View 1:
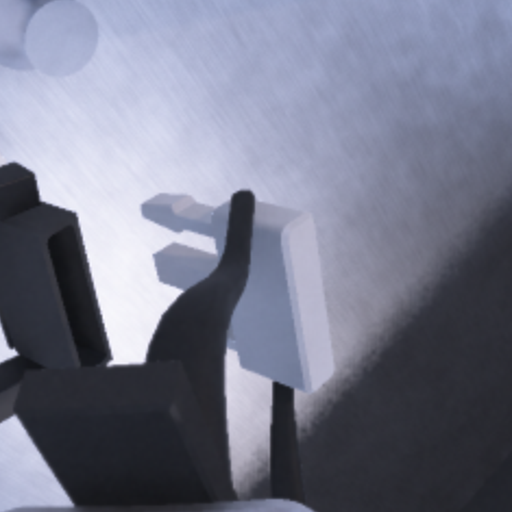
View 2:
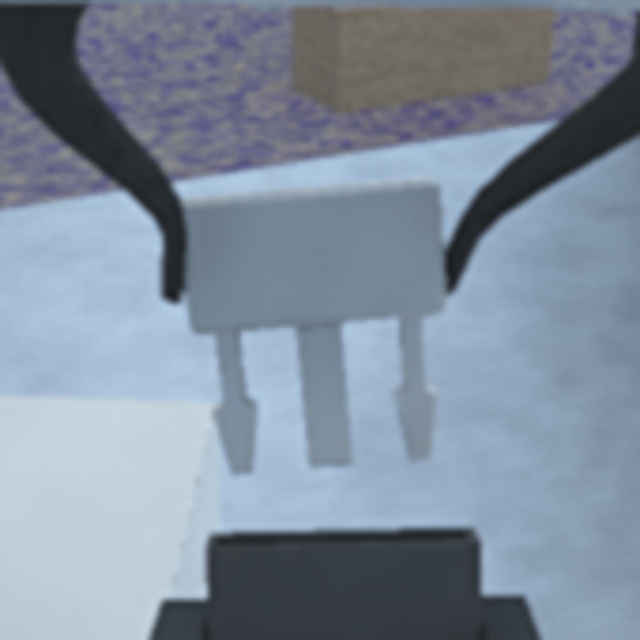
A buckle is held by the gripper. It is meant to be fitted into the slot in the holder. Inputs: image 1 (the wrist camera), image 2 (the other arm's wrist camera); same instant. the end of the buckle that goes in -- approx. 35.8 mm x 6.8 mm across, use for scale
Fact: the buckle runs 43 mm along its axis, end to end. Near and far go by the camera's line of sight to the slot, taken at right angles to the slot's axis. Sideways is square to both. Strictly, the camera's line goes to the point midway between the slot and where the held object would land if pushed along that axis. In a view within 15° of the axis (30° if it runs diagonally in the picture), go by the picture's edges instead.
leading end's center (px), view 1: x=164, y=261
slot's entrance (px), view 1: x=78, y=302
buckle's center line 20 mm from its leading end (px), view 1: x=228, y=282
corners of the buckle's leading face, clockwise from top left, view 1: x=139, y=204, x=161, y=192, x=188, y=312, x=168, y=326
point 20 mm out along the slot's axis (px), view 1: x=144, y=329
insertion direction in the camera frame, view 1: [-0.85, -0.14, 0.51]
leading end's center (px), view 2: x=330, y=462
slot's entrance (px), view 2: x=342, y=537
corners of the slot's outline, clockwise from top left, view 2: x=219, y=534, x=463, y=528, x=470, y=540, x=216, y=546
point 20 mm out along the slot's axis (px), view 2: x=340, y=402
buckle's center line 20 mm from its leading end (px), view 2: x=320, y=338
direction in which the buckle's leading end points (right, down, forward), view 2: [0.08, 0.93, 0.35]
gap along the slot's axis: 7.7 mm
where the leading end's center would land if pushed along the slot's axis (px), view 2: x=331, y=508
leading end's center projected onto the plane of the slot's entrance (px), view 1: x=140, y=253
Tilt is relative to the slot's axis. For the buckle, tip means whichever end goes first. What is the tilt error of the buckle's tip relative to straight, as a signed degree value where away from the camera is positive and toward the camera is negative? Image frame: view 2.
+5°
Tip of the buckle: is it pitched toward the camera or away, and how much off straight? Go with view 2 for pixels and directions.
Away, 5°
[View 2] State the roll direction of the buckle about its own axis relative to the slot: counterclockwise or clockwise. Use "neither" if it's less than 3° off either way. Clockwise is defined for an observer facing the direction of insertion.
neither
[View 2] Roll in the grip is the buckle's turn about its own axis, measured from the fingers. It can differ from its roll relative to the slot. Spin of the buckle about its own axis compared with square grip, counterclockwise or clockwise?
clockwise
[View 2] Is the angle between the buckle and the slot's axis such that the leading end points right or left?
right
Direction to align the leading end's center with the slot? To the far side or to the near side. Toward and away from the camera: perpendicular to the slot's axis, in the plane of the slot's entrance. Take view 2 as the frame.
near side
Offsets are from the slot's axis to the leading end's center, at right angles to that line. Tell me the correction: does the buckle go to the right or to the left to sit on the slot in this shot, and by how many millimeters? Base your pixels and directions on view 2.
To the right, 1.6 millimeters
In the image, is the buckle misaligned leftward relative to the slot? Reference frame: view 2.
Yes
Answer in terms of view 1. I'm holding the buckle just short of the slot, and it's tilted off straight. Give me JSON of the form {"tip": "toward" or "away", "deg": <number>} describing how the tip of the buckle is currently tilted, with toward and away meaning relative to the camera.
{"tip": "away", "deg": 6}
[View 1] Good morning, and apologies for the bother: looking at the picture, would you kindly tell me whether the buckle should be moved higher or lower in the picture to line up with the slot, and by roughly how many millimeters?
Lower, by 15.6 mm
